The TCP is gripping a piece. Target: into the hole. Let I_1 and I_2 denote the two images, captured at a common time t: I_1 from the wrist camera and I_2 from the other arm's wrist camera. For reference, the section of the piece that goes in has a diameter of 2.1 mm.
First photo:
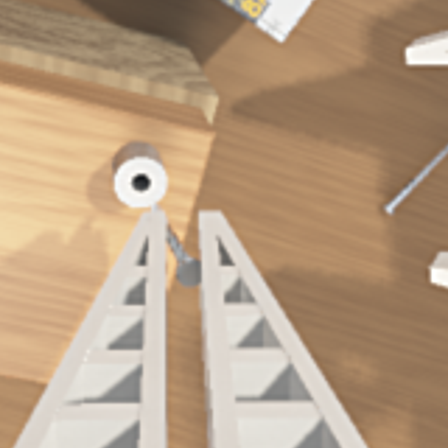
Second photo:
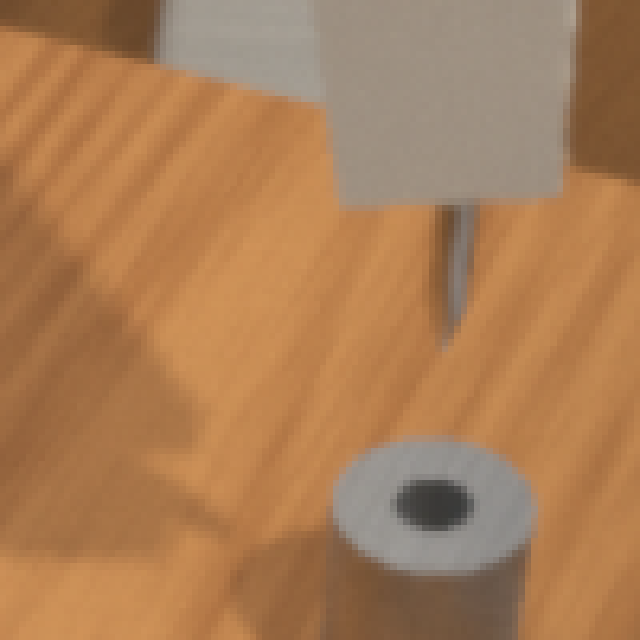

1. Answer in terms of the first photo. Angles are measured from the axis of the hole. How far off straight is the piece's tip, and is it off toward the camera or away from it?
1.6°, toward the camera
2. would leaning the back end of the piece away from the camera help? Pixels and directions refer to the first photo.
no
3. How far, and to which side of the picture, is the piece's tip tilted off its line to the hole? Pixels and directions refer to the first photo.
6.5° to the left
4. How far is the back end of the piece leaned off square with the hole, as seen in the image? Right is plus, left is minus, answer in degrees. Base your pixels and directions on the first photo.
6.5°
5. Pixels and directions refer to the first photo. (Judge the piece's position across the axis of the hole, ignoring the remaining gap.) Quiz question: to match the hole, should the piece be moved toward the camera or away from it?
Toward it
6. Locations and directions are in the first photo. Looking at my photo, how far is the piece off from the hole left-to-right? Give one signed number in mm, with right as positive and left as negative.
+1.4 mm
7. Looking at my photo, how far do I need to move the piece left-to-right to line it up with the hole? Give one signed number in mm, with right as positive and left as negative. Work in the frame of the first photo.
-1.4 mm
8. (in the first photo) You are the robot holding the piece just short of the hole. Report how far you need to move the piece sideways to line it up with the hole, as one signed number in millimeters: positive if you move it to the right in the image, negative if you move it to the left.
-1.4 mm
